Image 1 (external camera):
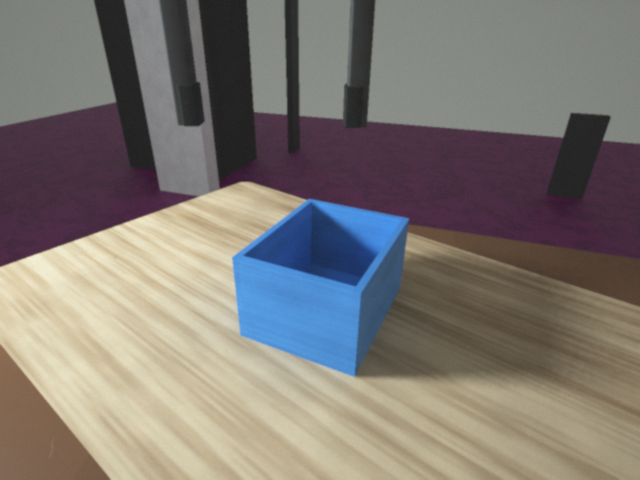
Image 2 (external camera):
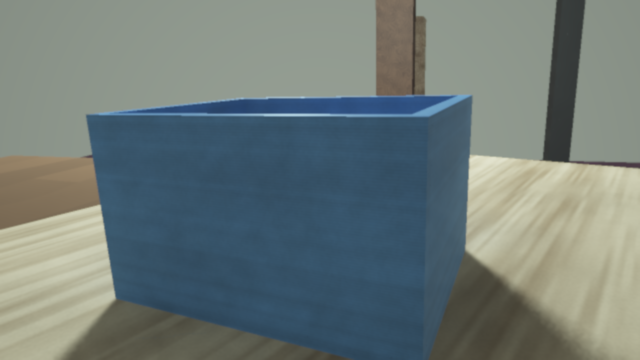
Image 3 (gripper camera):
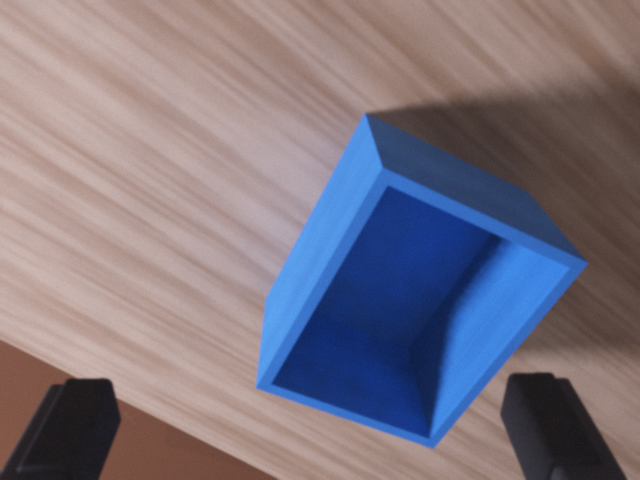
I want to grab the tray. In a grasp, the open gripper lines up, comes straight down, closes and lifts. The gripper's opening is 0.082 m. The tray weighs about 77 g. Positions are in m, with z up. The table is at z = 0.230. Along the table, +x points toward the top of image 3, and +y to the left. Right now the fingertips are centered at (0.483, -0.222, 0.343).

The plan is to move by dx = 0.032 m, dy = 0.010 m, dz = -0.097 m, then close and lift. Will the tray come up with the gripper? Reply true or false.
false

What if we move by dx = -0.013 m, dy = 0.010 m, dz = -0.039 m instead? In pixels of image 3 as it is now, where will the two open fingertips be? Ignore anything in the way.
(130, 333) and (417, 329)

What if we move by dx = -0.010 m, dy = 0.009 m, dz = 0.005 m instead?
(78, 455) and (463, 449)

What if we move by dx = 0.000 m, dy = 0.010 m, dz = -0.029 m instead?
(111, 318) and (429, 315)
